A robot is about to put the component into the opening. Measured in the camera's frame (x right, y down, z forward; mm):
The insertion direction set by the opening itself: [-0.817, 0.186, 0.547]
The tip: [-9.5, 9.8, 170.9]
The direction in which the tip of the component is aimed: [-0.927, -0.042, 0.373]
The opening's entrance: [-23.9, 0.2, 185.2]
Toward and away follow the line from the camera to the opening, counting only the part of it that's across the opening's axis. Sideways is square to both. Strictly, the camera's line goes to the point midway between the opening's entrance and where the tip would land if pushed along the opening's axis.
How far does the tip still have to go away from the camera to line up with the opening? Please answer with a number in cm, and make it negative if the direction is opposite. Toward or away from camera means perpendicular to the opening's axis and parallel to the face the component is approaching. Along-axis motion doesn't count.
0.5
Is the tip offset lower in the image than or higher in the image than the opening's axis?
lower
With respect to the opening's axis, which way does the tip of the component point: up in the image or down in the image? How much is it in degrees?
14° up
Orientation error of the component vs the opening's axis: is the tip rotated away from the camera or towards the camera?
towards
